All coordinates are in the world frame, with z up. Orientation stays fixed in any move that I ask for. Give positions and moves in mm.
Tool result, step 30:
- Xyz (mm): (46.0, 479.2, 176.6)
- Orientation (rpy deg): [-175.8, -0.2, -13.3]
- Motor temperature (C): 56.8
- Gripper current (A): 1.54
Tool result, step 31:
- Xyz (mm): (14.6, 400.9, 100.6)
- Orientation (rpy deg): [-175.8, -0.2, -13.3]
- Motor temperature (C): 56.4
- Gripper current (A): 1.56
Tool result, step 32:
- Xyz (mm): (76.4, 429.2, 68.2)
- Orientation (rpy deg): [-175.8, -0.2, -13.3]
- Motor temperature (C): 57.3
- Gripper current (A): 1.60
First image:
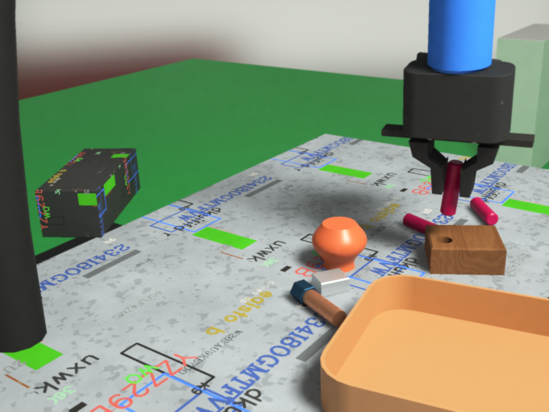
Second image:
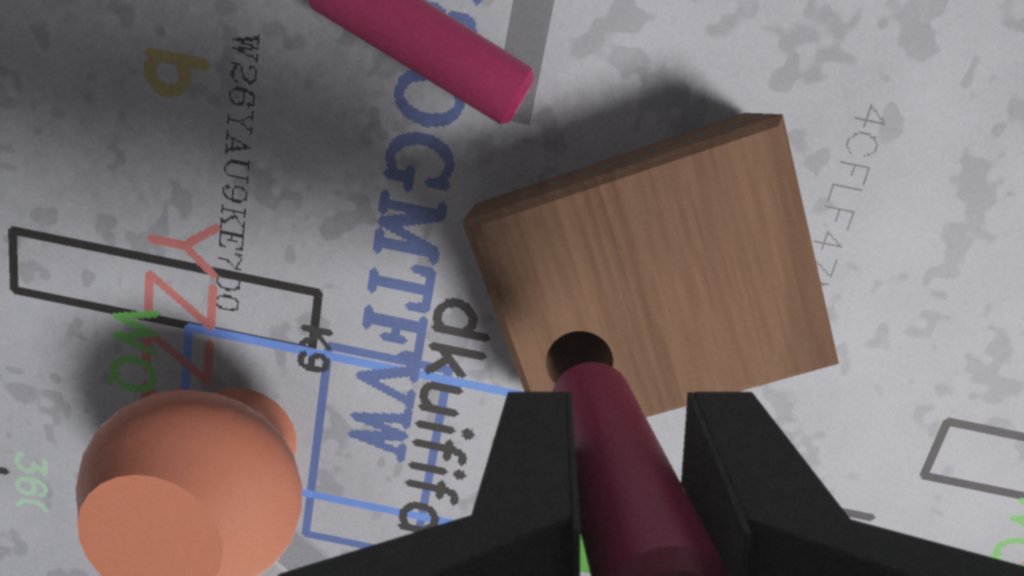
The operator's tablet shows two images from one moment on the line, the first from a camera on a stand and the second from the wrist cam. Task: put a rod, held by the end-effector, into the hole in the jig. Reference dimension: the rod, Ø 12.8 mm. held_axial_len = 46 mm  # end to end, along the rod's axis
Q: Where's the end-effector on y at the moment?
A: 429.2 mm
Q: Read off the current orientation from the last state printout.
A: [-175.8, -0.2, -13.3]
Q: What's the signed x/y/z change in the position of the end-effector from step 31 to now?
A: (61.8, 28.3, -32.4)
